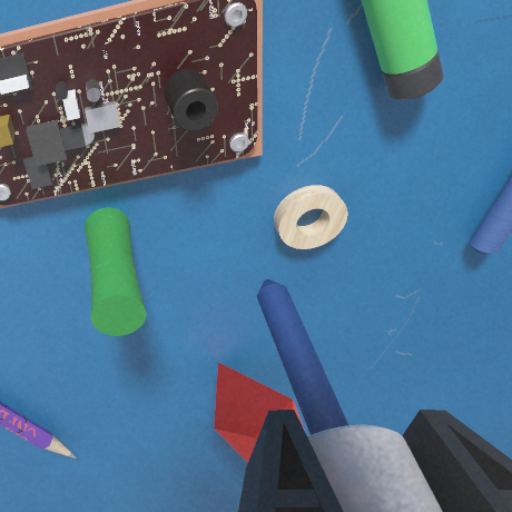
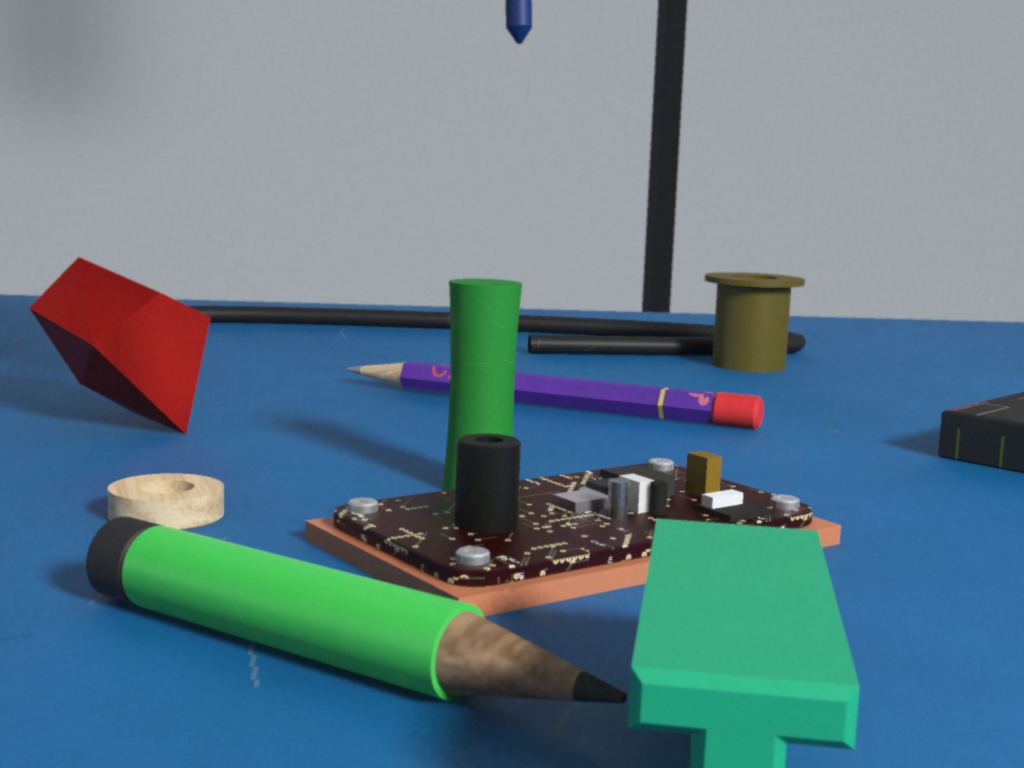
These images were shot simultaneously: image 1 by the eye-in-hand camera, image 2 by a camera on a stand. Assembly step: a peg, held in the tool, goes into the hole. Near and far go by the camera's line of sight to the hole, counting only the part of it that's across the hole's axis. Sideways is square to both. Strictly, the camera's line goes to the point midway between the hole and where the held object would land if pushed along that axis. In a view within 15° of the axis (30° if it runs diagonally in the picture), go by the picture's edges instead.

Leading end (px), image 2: [519, 43]
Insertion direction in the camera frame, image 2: [-0.04, 0.99, 0.17]

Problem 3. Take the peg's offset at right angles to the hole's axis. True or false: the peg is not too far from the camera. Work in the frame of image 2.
False
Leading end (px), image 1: [266, 281]

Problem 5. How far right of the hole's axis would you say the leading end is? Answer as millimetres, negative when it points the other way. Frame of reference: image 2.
+2.8
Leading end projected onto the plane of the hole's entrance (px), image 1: [183, 111]
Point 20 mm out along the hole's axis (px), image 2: [492, 325]
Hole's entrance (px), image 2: [488, 439]
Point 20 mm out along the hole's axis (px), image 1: [214, 145]
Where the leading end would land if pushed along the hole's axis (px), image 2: [504, 438]
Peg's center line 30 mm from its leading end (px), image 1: [349, 477]

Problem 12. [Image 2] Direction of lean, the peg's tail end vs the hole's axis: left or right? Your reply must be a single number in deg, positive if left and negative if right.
+3
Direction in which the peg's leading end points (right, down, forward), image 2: [0.02, 1.00, 0.08]
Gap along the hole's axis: 67.1 mm
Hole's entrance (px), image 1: [196, 111]

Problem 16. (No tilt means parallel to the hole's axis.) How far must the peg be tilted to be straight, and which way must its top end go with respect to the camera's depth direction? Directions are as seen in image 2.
5 degrees, top end toward the camera

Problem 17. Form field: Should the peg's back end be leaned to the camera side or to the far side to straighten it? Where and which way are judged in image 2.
The back end should be leaned 5° to the camera side.
